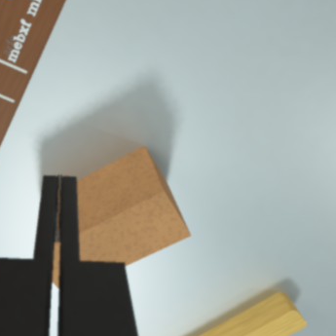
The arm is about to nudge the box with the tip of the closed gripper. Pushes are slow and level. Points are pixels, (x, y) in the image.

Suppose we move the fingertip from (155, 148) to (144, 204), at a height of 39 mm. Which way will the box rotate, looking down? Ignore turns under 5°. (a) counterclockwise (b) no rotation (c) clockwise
c
